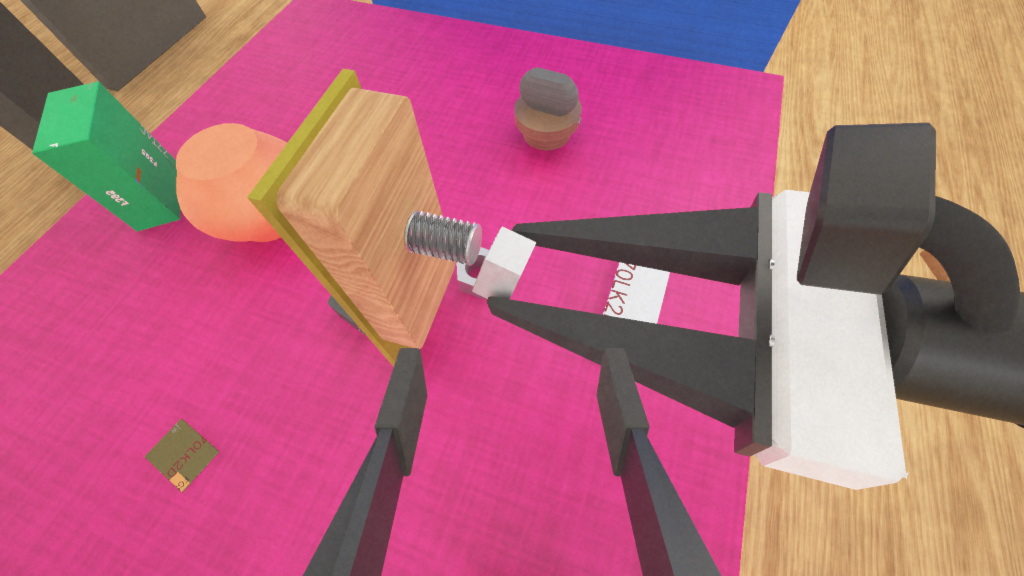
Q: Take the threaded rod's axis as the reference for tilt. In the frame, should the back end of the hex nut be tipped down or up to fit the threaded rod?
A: up
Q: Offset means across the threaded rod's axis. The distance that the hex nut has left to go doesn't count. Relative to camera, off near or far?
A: Far
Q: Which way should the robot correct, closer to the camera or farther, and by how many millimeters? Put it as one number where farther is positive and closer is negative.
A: -7.1 mm
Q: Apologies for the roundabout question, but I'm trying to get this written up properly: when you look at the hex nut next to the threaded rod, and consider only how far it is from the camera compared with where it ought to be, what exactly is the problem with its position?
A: It's too far from the camera
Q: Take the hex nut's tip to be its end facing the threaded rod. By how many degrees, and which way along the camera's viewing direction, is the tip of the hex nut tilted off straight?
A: 8° toward the camera
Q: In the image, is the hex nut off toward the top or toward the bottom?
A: Bottom
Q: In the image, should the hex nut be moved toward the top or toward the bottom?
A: Top
